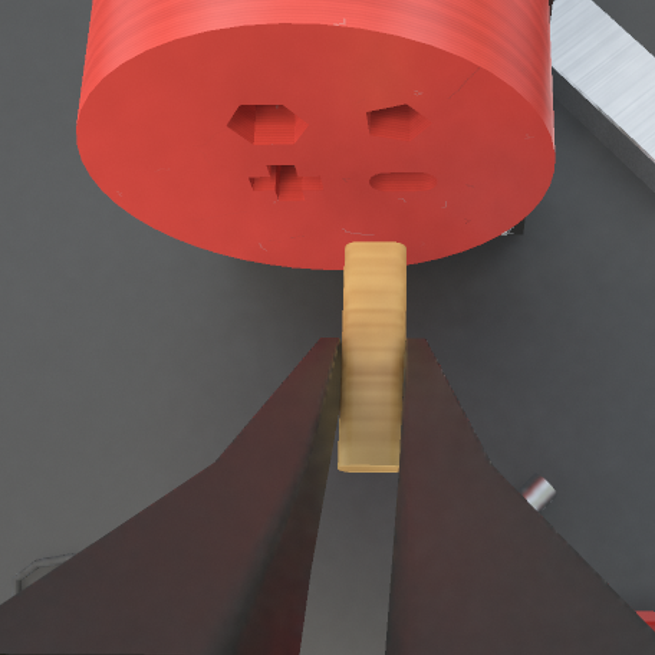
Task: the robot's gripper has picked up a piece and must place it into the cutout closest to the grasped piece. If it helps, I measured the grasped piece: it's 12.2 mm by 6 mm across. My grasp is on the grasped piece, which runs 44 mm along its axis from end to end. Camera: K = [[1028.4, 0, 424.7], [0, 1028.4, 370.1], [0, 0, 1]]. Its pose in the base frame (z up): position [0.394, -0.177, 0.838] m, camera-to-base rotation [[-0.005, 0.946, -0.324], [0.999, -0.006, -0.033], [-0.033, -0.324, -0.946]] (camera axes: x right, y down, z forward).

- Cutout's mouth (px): (403, 182)
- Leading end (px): (375, 248)
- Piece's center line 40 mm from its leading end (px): (371, 445)
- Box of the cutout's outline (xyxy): [369, 172, 437, 191]
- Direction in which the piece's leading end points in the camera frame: [0.00, -0.95, 0.32]
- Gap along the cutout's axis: 14.9 mm
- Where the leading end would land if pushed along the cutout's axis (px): (377, 181)
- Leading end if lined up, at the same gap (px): (402, 249)

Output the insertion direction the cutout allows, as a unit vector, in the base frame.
[-1.00, 0.00, 0.00]

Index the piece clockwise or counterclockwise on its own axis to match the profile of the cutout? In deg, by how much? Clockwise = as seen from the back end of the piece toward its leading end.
Counterclockwise, 2°

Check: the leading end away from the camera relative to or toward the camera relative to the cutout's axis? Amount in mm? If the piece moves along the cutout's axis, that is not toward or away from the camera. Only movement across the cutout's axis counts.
Toward, 0.1 mm

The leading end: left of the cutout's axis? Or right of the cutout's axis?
Left

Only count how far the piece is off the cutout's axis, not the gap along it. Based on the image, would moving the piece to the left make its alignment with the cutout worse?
Yes

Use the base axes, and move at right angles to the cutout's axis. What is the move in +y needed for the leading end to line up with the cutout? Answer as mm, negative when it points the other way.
5.2

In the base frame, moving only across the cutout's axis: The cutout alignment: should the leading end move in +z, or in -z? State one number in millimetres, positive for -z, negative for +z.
0.5

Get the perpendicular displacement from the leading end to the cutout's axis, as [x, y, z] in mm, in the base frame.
[0.0, 5.2, -0.5]
